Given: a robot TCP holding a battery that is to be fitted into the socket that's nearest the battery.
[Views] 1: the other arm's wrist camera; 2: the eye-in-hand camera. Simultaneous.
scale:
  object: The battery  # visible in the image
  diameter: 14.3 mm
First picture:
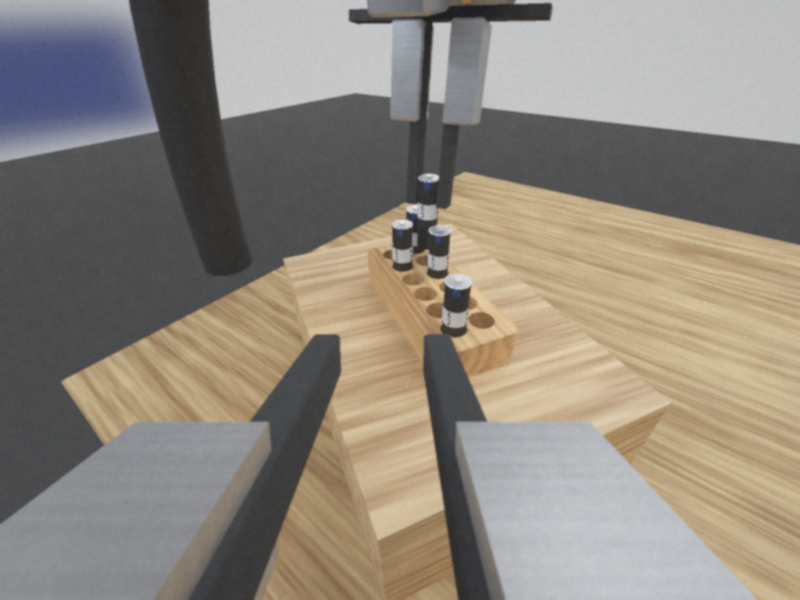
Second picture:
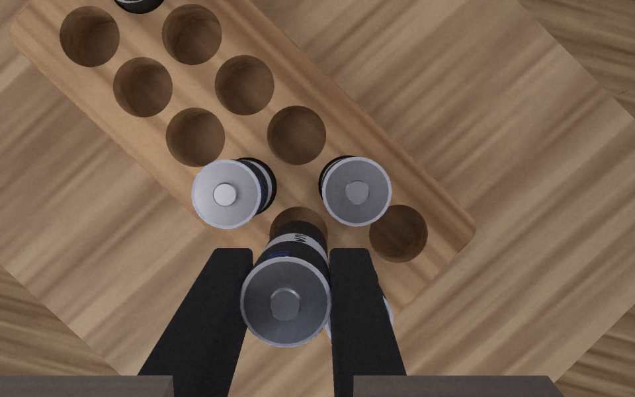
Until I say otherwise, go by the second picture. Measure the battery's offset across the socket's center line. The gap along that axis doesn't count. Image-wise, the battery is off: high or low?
Low
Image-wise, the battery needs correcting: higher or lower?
Higher
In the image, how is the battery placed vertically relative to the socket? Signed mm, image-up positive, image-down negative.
-1.7 mm
